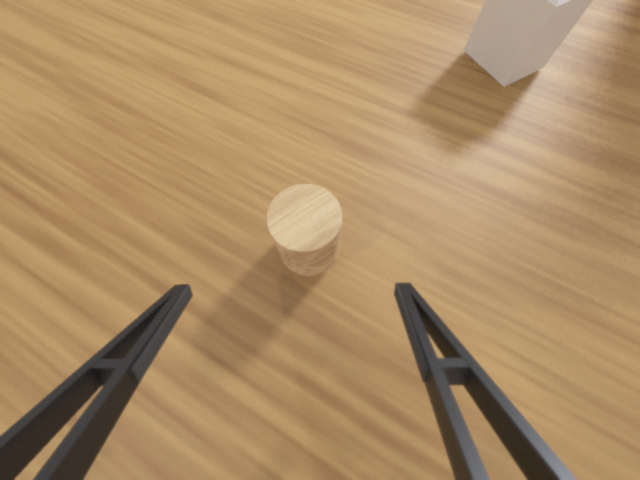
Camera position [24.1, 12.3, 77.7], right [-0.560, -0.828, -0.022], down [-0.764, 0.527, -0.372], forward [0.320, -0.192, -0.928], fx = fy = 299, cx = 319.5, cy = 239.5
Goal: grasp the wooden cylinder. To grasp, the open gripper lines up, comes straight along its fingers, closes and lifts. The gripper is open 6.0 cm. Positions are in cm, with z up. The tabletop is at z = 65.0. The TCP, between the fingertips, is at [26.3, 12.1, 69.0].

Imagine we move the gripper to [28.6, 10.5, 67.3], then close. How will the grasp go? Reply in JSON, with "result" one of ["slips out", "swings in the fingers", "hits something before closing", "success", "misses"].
{"result": "success"}
